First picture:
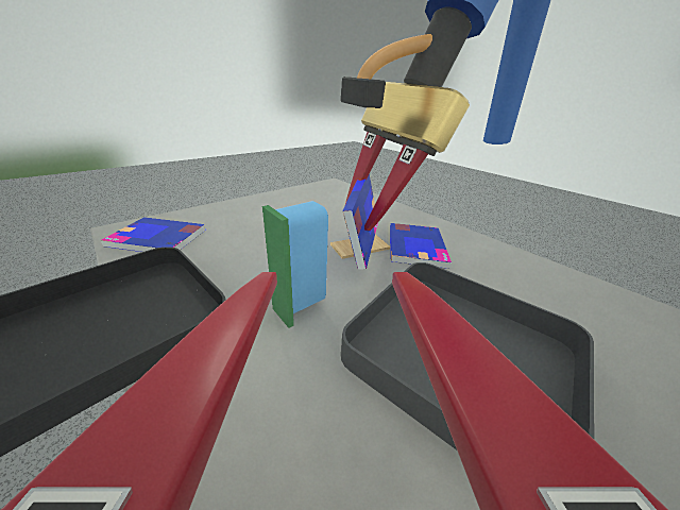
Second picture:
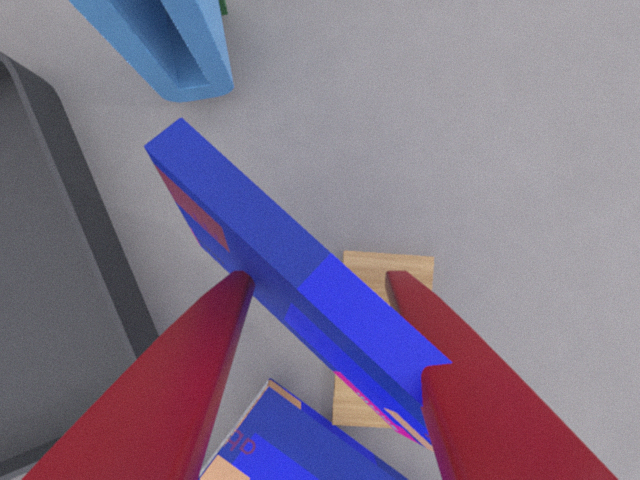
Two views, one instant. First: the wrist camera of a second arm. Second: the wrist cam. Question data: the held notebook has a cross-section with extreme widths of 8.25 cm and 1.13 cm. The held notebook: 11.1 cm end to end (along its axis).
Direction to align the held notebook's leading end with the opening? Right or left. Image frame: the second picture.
Left
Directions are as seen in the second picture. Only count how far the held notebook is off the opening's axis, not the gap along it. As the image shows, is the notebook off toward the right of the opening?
Yes
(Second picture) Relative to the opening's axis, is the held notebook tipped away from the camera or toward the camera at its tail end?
Toward
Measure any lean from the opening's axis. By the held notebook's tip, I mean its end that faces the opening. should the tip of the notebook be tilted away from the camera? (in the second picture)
no
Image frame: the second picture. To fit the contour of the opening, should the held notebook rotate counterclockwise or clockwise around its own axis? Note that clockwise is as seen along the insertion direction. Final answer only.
Counterclockwise
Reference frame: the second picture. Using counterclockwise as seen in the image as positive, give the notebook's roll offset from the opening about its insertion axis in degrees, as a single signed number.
-13
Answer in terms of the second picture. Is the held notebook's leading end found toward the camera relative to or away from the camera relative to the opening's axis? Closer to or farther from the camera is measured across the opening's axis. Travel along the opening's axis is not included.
Away
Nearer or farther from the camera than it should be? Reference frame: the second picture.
farther
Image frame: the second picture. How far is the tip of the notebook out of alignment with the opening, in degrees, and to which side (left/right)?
33 degrees, left
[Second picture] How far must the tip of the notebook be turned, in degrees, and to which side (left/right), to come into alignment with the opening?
33 degrees, right
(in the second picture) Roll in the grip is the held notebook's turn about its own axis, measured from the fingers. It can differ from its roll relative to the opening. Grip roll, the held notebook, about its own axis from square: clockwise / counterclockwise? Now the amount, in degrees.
Clockwise, 11°
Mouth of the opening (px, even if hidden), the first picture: (318, 252)
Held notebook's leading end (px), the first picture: (355, 241)
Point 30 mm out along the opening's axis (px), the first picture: (340, 244)
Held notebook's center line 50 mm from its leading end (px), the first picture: (362, 219)
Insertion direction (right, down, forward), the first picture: [-0.78, 0.29, -0.55]
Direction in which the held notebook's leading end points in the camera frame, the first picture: [-0.25, 0.60, -0.76]
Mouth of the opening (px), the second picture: (159, 36)
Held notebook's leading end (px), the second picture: (192, 198)
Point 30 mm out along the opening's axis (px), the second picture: (175, 128)
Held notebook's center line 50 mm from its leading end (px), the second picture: (303, 302)
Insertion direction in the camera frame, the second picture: [-0.18, -0.98, 0.00]
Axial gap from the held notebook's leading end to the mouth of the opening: 52.7 mm
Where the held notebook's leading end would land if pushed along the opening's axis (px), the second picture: (163, 41)
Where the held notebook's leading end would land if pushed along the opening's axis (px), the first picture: (318, 255)
